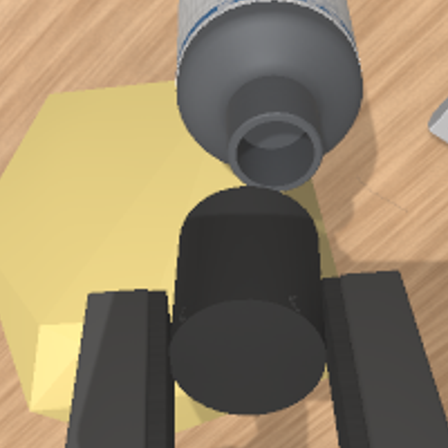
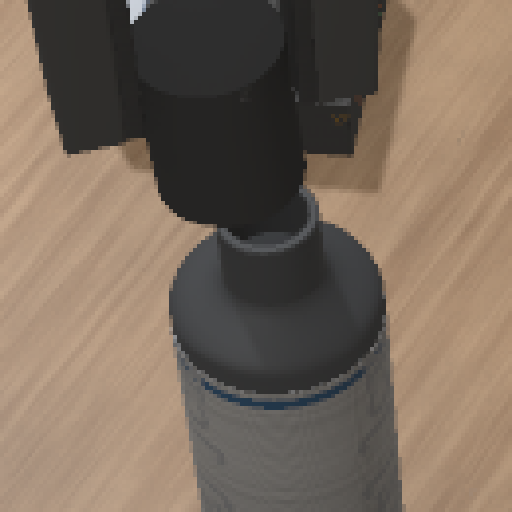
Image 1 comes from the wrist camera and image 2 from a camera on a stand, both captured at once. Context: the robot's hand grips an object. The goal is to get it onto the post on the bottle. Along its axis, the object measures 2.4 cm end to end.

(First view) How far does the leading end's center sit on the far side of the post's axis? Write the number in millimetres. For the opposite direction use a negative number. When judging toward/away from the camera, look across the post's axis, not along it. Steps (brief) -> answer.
The first view: leading end at (248, 242), post at (275, 154)
The second view: leading end at (231, 172), post at (266, 213)
Let g be the gap along the axis, d the offset away from the first view's camera, and s the offset to the right in the first view
s ≈ -4.7 mm
In the first view it looks 11.9 mm out along the axis: 0.56 g + 0.83 d + 0.02 s = 11.9
In the second view it looks 5.8 mm out along the axis: 0.67 g - 0.73 d + 0.12 s = 5.8
Solving: g = 14.5 mm, d = 4.6 mm
Answer: +4.6
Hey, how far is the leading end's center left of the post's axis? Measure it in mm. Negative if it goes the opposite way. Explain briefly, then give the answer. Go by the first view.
Leading end at (248, 242), post at (275, 154)
Gap along the axis ≈ 14.6 mm
Pushed straight on, it lands at (245, 182)
Its miss has a component of 31.4 px left
Scale that way ≈ 6.69 px/mm
Offset = 31.4 / 6.69 = 4.7 mm
Answer: +4.7
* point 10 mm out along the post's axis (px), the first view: (278, 194)
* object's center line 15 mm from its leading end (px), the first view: (248, 311)
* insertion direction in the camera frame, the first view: [-0.03, -0.62, 0.79]
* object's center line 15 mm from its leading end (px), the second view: (215, 91)
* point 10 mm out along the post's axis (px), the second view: (260, 163)
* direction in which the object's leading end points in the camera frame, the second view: [0.01, 0.59, 0.81]
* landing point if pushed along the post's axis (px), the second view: (241, 246)
